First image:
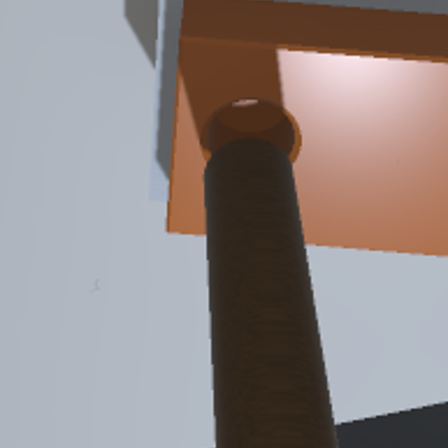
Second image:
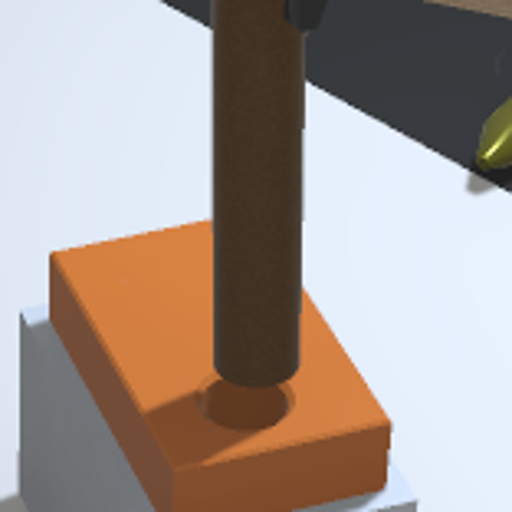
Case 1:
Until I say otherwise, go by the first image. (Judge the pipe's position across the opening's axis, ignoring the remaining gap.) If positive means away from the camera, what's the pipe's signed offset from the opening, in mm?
+2 mm

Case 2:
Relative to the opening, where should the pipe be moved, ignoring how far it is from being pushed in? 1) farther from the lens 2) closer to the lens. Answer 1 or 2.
2

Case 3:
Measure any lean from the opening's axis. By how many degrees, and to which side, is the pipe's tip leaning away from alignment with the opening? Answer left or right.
4 degrees, left

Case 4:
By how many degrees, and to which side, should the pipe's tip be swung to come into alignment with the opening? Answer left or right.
4 degrees, right

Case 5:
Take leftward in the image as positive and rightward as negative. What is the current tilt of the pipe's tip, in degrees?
4°
